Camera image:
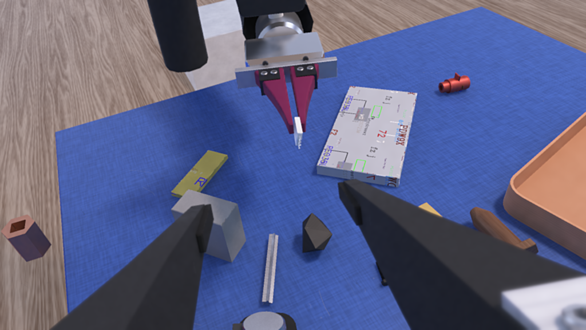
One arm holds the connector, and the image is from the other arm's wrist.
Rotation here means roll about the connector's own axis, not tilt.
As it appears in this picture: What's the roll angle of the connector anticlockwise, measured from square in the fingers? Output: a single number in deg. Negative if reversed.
-10

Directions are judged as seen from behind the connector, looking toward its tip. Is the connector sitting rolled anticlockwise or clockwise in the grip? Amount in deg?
anticlockwise, 10 degrees
